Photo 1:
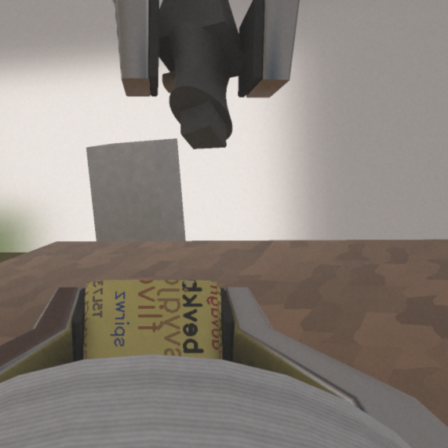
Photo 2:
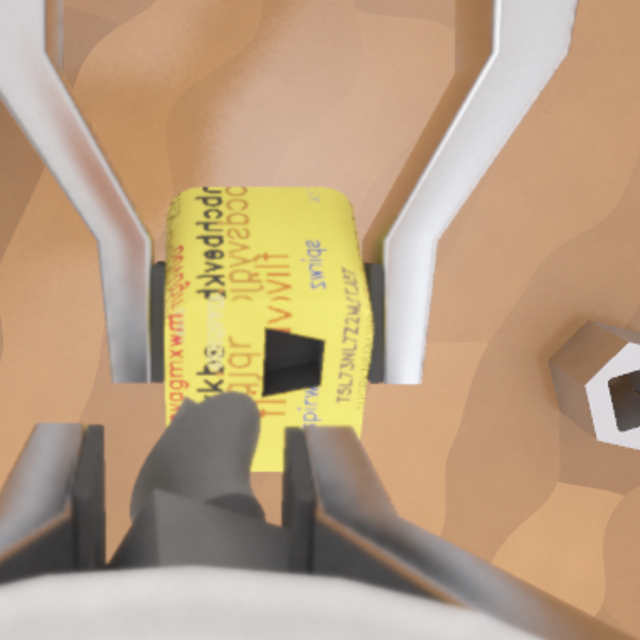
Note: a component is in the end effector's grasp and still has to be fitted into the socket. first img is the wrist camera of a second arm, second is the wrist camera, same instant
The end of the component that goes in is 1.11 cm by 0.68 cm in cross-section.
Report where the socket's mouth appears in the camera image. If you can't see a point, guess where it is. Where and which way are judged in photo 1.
(136, 291)
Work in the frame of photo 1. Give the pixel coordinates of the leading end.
(202, 139)
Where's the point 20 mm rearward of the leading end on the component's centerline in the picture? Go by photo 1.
(201, 54)
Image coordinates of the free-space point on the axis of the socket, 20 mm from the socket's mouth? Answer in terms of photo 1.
(137, 203)
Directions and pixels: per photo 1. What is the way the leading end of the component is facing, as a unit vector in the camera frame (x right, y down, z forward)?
[-0.01, 0.95, -0.30]
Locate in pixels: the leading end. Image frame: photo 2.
(193, 435)
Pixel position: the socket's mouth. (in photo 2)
(293, 363)
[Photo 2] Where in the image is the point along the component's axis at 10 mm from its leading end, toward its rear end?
(193, 504)
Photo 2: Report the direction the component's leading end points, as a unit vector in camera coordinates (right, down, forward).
[0.01, -0.64, 0.76]
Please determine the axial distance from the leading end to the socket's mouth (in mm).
28
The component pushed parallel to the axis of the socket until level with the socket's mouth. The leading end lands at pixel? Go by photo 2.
(192, 277)
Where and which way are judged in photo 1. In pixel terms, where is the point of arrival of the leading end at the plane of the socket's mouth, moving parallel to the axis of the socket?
(206, 275)
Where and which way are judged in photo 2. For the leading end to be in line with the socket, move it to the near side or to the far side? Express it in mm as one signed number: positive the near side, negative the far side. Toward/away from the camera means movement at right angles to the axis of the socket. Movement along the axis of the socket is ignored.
-16
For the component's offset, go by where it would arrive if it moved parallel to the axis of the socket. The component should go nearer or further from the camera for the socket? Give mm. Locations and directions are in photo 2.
Further, 16 mm.
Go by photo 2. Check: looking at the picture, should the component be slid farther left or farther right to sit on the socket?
Farther right
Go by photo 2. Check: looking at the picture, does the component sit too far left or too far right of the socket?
Too far left
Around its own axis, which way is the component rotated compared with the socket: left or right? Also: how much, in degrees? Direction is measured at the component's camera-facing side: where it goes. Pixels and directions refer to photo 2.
23° right
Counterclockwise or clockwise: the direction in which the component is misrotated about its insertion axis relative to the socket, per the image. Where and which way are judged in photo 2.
clockwise
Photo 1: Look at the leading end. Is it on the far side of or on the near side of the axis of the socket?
near side
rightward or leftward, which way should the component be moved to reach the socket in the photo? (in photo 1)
leftward
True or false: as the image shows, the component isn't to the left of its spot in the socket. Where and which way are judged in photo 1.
True
